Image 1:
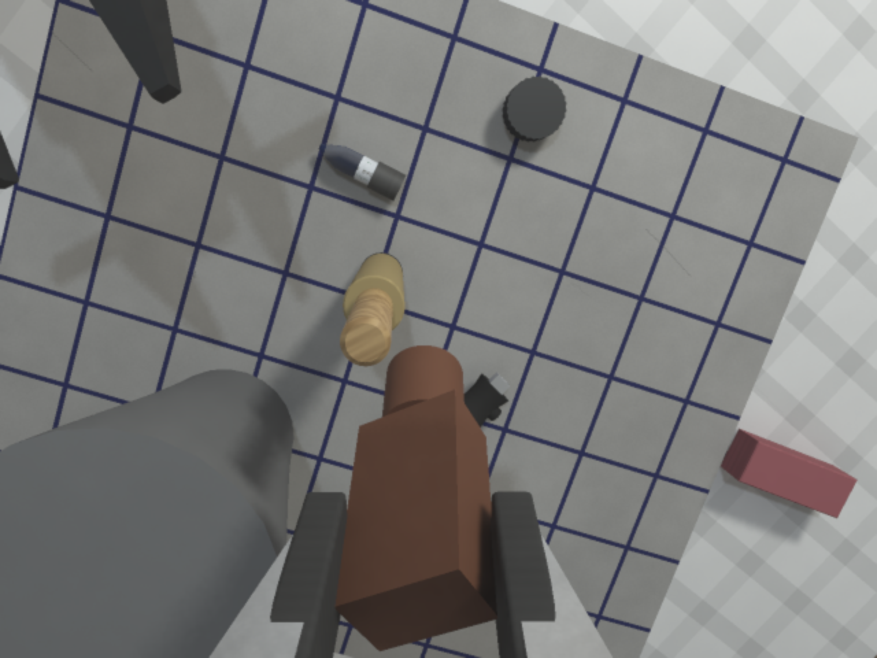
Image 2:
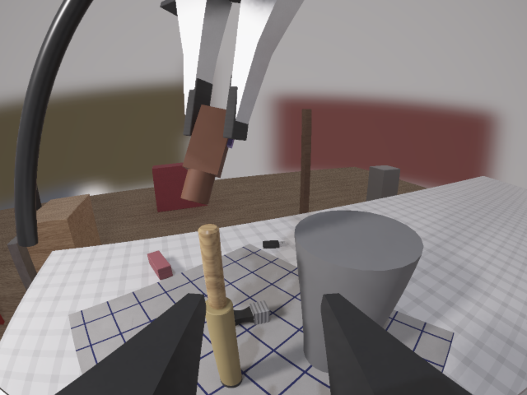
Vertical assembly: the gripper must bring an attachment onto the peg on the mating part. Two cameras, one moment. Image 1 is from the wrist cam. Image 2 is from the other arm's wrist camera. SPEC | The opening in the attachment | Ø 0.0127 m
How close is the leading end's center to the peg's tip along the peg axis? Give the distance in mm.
11.3 mm
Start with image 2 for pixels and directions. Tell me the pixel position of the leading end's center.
[194, 201]
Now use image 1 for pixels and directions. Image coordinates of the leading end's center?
[424, 374]
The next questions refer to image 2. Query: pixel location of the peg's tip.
[208, 227]
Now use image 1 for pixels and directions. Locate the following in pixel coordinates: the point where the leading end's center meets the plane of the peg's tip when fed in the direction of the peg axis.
[422, 362]
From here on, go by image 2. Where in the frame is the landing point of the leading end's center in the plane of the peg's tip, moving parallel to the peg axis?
[196, 219]
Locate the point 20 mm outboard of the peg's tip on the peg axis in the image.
[205, 191]
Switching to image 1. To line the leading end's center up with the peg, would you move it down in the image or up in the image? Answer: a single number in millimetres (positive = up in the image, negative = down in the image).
+4.8
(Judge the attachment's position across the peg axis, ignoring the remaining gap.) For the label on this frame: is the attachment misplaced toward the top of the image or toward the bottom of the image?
Bottom
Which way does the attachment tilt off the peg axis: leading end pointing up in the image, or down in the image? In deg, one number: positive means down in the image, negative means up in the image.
-25
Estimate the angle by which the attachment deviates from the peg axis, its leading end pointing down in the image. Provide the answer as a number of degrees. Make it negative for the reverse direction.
-25
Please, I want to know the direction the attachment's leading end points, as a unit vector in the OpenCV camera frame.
[0.01, -0.58, 0.81]
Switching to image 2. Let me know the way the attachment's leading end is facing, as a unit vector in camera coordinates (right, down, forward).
[-0.24, 0.97, -0.06]
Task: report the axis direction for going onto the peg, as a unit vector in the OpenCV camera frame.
[0.01, 0.95, 0.30]
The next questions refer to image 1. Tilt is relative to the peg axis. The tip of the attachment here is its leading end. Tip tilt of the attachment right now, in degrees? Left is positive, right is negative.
-3°
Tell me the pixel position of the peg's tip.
[365, 342]
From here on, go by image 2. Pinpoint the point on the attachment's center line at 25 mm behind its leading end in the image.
[205, 159]
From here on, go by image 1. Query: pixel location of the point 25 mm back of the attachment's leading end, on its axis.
[421, 461]
